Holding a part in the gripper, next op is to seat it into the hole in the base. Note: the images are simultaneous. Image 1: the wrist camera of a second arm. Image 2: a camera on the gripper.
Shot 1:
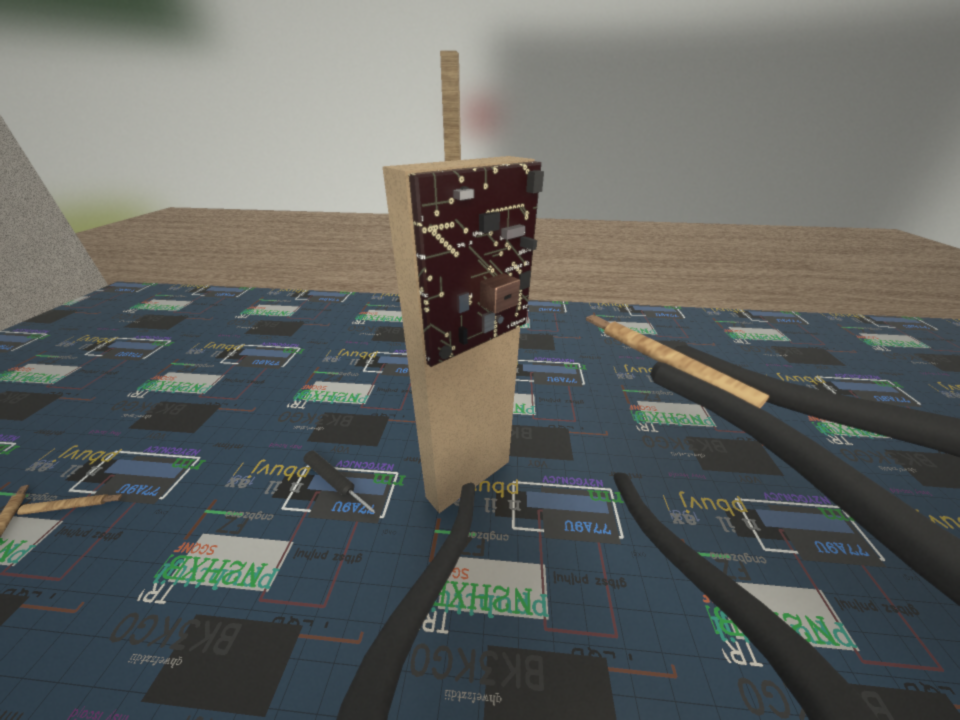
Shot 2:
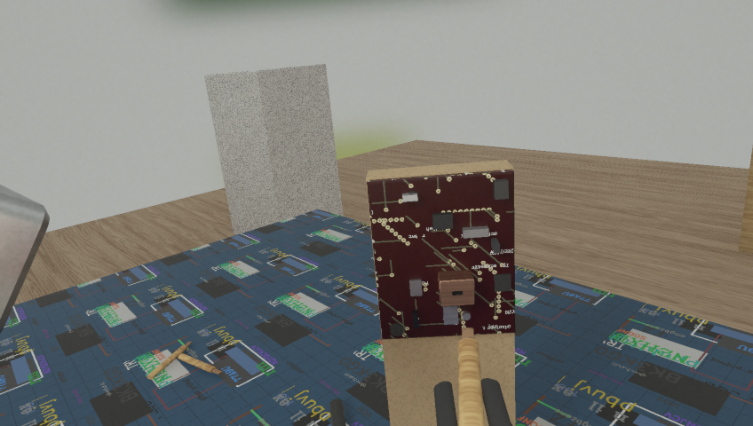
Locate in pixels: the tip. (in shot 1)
(589, 317)

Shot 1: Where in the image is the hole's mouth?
(507, 296)

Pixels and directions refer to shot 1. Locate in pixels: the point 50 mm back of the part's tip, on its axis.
(735, 390)

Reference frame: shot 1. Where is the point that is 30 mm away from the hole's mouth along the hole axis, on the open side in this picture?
(561, 321)

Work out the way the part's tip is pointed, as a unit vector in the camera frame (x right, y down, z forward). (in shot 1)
[-0.58, -0.47, 0.66]

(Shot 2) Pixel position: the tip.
(467, 329)

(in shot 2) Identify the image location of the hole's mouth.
(457, 293)

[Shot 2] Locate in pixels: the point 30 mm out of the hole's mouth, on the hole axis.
(465, 329)

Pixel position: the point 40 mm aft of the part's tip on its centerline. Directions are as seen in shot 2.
(470, 404)

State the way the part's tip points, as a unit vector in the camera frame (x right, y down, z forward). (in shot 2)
[0.15, -0.31, 0.94]

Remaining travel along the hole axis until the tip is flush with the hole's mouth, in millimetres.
41.9 mm

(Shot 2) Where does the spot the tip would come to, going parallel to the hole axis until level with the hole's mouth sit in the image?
(456, 278)

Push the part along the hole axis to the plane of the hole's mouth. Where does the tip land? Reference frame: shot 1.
(508, 282)

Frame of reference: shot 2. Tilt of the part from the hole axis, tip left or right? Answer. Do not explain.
right

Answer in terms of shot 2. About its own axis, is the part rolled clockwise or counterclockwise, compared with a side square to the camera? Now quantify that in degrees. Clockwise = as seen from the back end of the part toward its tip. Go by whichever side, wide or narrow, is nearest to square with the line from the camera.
Can't tell exactly from this view: probably between 10° clockwise and 18° counterclockwise. A closer look or another angle would help.

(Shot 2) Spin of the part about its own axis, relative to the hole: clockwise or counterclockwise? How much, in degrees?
Hard to tell from this view: probably between 23° clockwise and 5° counterclockwise. A closer look or another angle would help.

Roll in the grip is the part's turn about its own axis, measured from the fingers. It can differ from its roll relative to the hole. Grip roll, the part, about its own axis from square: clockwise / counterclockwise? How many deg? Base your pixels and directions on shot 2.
Hard to tell from this view: probably between 13° clockwise and 15° counterclockwise. A closer look or another angle would help.

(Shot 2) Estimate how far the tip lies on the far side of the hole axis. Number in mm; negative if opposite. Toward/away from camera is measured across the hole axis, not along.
-6.9

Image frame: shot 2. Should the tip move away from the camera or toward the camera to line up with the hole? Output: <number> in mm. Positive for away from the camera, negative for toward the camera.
6.9

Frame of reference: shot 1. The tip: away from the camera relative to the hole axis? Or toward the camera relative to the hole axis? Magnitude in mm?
toward, 3.9 mm

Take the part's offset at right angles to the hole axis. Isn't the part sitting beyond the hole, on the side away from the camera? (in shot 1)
No
